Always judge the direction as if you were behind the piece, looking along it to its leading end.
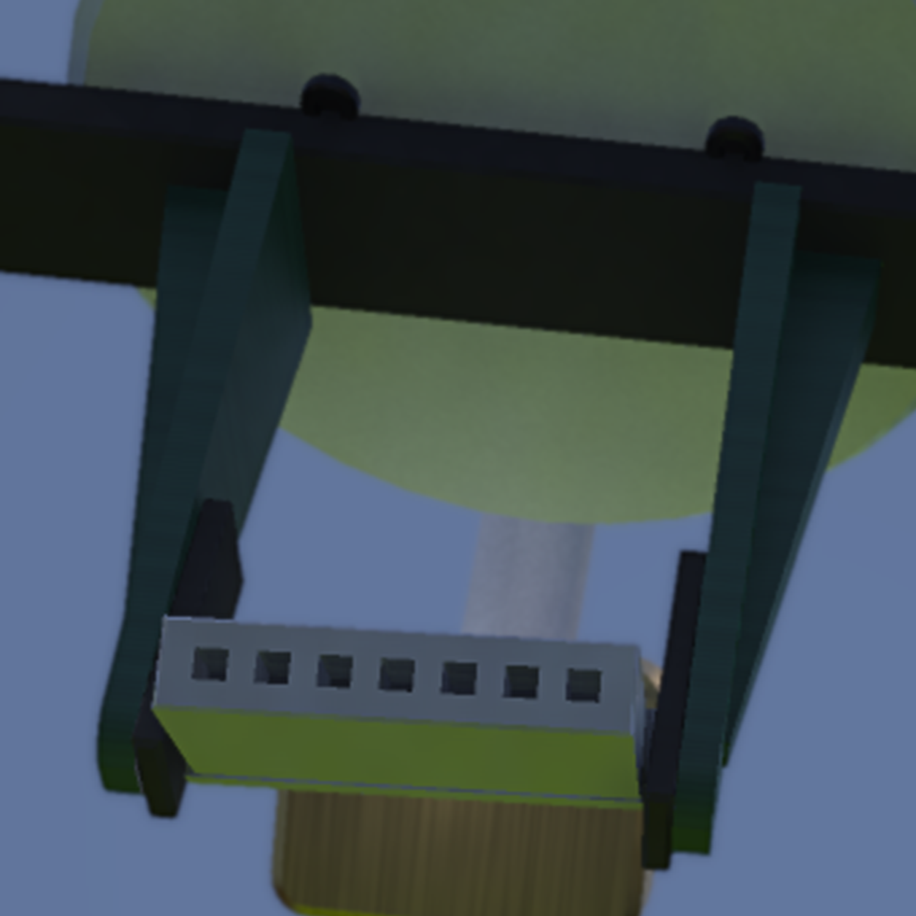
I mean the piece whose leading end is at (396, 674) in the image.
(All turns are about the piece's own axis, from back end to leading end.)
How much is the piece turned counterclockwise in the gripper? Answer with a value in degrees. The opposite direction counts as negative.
-3
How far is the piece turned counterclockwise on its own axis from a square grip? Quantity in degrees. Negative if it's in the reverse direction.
-3
